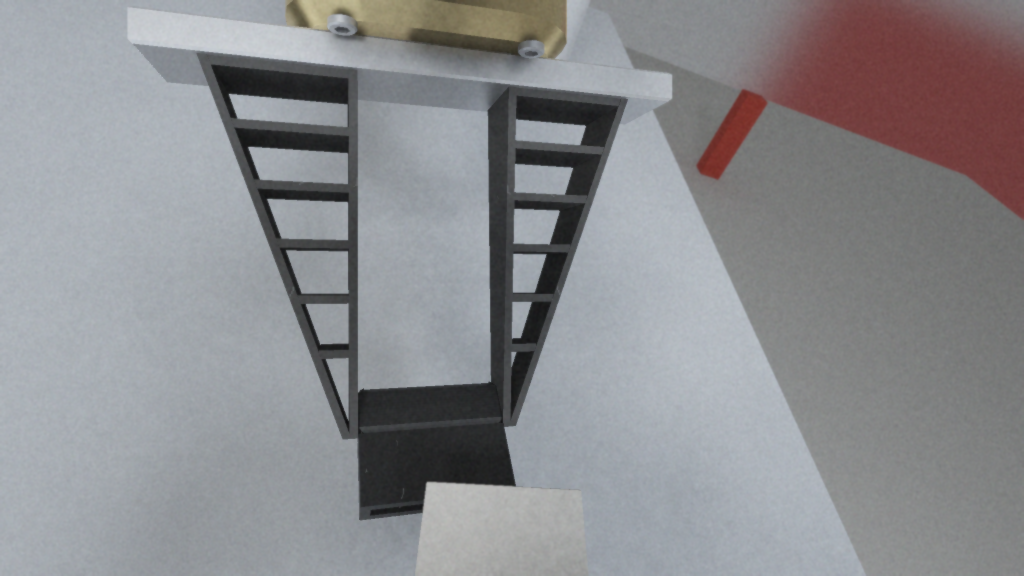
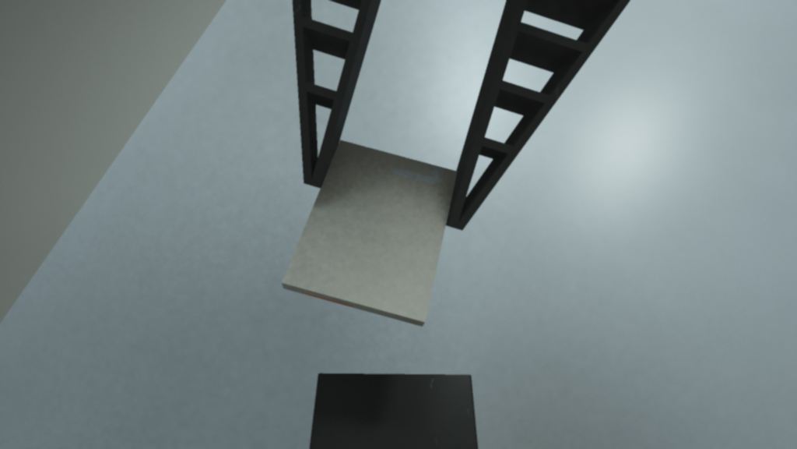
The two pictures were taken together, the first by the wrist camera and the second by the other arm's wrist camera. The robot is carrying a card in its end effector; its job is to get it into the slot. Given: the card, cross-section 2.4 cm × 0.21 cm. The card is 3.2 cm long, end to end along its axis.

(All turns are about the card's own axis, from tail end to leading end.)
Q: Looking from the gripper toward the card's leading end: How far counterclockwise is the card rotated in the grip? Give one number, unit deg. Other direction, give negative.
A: -4.2
